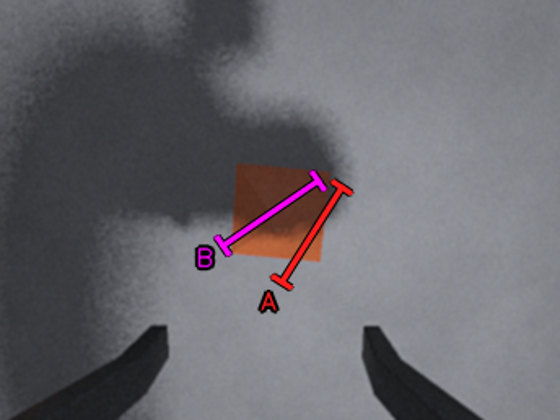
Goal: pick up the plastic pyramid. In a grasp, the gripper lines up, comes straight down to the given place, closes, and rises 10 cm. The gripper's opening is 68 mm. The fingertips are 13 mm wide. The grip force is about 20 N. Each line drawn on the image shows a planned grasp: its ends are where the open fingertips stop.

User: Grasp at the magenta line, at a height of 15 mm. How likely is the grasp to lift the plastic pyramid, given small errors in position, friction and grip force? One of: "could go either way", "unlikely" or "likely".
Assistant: unlikely
